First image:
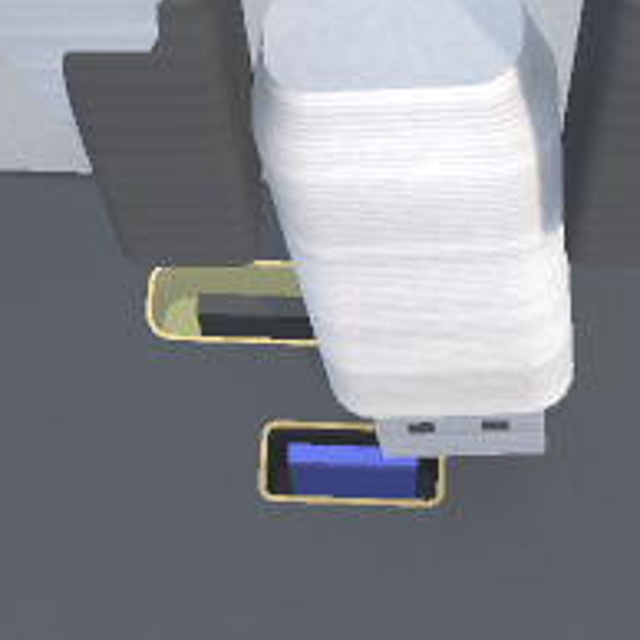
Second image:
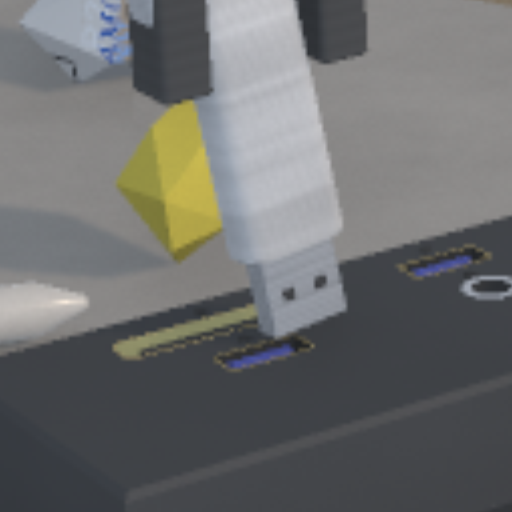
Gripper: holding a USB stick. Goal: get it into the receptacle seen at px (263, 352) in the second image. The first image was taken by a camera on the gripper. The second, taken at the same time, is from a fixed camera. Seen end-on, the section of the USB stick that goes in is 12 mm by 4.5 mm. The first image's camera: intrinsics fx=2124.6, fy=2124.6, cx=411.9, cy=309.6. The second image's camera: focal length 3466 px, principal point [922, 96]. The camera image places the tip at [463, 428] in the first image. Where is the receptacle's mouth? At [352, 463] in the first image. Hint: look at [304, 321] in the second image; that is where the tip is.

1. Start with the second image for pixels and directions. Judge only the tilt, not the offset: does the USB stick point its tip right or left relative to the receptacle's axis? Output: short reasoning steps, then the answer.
Tip at [304, 321]
30 mm back along its center line: [261, 126]
If it were straight, that would be at [294, 125]
The difference has a component of 32.6 px left
At about 7.28 px/mm, that's 32.6 / 7.28 = 4.5 mm
Its upper end leans asin(4.5 / 30) = 9° that way, so its tip points right
Answer: right

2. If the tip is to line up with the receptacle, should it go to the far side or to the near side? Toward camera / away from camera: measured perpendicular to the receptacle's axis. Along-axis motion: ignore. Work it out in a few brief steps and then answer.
The second image: tip at [304, 321], receptacle at [263, 352]
The first image: tip at [463, 428], receptacle at [352, 463]
Let g be the gap along the axis, d the offset away from the second image's camera, and s the offset to the right in the second image
s ≈ 5.9 mm
In the second image it looks 4.0 mm out along the axis: 0.92 g + 0.4 d = 4.0
In the first image it looks 2.2 mm out along the axis: 0.26 g + 0.8 d - 0.54 s = 2.2
Solving: g = 1.7 mm, d = 6.2 mm
Answer: near side

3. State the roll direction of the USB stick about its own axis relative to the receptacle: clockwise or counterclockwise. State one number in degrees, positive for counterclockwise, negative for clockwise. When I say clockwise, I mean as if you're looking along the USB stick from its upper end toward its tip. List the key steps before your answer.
Across its tip, its midline runs from [268, 336] to [339, 306]
Matched to the receptacle, that would run from [267, 336] to [340, 306]
So it's rolled about 2° counterclockwise
Answer: 2

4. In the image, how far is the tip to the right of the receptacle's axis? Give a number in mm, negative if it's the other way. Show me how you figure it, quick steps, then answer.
Tip at [304, 321], receptacle at [263, 352]
Gap along the axis ≈ 1.7 mm
Pushed straight in, it lands at [305, 332]
Its miss has a component of 42.4 px right
Scale that way ≈ 7.18 px/mm
Offset = 42.4 / 7.18 = 5.9 mm
Answer: 5.9

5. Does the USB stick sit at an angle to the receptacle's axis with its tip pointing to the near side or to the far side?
near side

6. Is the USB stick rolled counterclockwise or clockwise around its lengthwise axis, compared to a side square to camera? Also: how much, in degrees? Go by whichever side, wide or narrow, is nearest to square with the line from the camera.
28° counterclockwise
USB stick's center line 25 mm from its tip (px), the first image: [436, 276]
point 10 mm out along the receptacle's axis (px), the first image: [350, 425]
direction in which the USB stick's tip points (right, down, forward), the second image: [0.14, 0.94, 0.32]
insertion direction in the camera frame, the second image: [-0.01, 0.94, 0.34]
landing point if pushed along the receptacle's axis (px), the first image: [462, 434]
